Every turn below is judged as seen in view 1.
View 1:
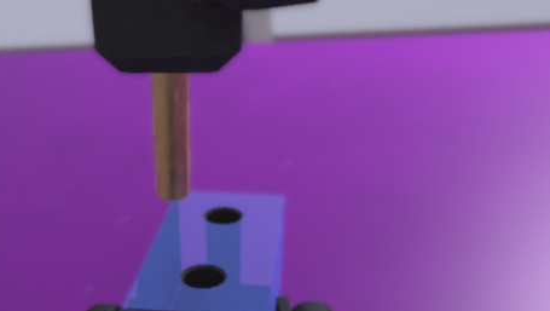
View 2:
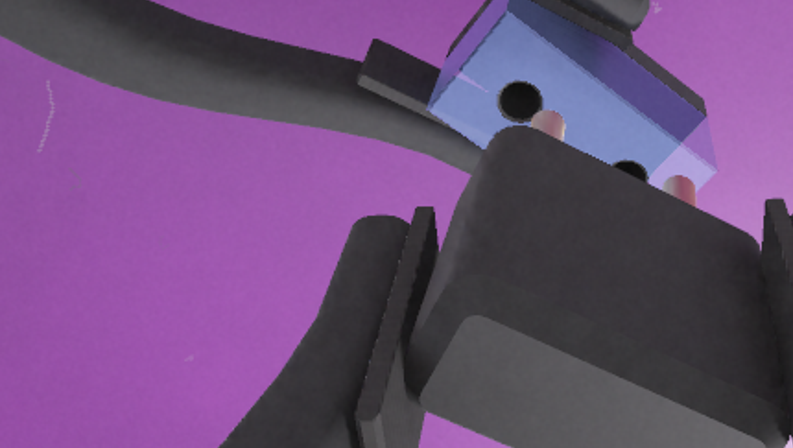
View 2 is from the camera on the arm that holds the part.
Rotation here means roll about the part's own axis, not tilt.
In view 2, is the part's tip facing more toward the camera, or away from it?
Away
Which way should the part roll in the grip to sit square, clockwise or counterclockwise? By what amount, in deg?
29° counterclockwise
